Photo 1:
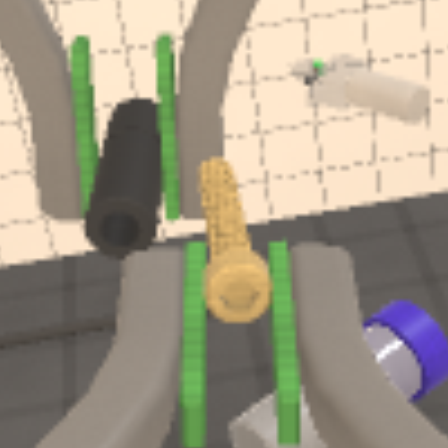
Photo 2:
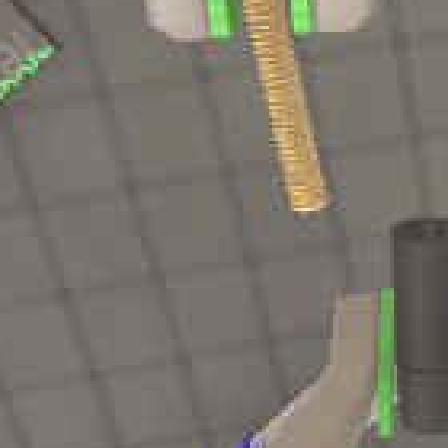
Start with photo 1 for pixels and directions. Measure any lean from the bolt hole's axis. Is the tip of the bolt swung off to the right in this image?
No.

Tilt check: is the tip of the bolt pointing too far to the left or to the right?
left

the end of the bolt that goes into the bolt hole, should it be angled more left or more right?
right

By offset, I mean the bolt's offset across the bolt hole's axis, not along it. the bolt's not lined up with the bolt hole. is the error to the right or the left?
to the right

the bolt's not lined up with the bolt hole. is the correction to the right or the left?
to the left

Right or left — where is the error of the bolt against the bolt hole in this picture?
Right

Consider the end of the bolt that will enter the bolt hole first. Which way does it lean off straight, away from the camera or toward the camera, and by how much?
Away from the camera, 6°

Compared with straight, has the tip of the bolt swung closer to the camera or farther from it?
farther

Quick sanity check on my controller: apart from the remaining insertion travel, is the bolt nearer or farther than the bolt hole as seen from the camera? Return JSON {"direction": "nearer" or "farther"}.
{"direction": "nearer"}

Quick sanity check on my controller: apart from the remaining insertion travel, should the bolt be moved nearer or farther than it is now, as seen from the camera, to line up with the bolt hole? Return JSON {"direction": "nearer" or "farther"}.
{"direction": "farther"}

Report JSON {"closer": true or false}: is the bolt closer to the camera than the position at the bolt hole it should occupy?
{"closer": true}
